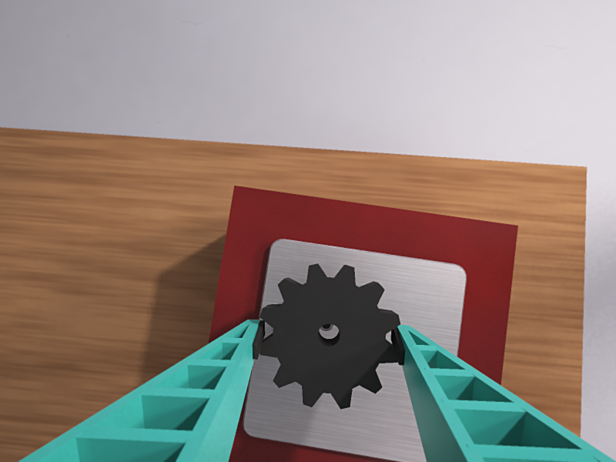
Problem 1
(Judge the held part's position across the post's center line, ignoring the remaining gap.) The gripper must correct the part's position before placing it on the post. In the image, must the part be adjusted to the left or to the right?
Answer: To the left
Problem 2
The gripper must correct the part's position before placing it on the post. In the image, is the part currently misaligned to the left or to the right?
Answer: To the right
